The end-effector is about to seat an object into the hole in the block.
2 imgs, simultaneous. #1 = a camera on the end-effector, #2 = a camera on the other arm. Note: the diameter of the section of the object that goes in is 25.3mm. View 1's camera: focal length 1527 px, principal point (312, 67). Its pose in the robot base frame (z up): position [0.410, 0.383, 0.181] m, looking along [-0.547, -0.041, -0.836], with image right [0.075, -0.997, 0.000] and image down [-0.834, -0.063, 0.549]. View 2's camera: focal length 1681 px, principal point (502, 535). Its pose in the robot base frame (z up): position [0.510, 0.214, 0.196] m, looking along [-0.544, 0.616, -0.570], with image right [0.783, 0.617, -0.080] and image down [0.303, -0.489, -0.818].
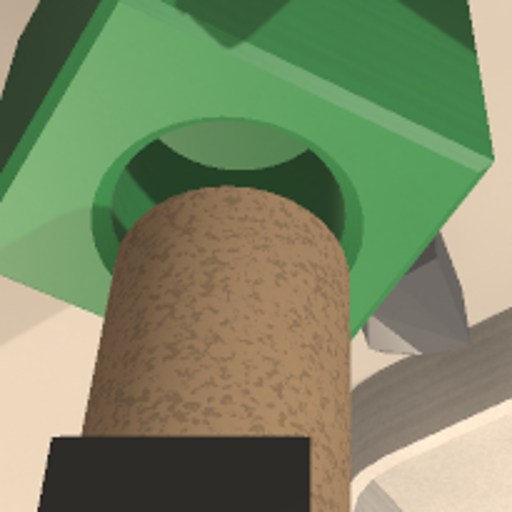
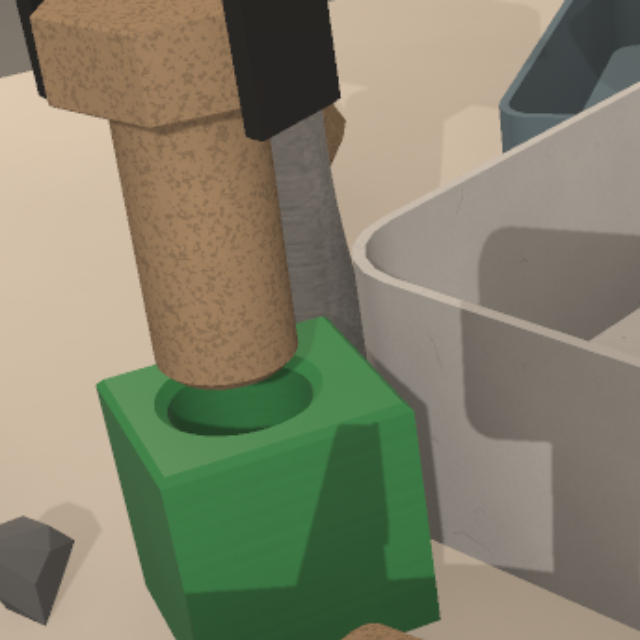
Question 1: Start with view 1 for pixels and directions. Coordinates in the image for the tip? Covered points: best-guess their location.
(233, 269)
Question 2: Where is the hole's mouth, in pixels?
(227, 228)
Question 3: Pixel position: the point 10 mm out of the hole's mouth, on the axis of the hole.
(223, 287)
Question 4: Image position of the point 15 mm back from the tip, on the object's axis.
(224, 365)
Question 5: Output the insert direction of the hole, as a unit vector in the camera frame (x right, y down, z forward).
[0.00, -0.55, 0.84]
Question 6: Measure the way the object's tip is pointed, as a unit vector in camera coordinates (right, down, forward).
[0.02, -0.53, 0.85]
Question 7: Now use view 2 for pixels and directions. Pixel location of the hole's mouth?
(238, 391)
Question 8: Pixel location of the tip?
(228, 359)
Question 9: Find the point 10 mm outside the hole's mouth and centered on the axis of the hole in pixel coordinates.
(229, 342)
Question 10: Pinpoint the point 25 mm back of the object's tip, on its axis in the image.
(207, 229)
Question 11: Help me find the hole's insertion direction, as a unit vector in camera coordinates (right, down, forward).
[0.08, 0.82, 0.57]
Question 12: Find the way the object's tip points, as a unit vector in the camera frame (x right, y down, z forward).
[0.05, 0.82, 0.57]
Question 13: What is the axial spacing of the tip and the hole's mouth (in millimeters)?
7
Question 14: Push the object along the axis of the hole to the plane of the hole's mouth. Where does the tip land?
(235, 393)
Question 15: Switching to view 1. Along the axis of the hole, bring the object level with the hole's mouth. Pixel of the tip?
(235, 228)
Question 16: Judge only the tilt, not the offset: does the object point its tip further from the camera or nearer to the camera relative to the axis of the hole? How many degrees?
1 degree further
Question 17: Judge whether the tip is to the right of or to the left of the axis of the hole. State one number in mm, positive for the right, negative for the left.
1
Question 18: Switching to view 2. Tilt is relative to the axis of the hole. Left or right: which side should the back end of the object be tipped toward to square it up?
Left
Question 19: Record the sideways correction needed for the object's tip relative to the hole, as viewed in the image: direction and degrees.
Right, 2°
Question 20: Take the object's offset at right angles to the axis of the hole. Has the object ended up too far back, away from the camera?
No
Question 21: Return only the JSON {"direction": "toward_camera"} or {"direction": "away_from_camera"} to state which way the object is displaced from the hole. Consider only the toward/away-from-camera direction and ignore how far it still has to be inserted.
{"direction": "toward_camera"}
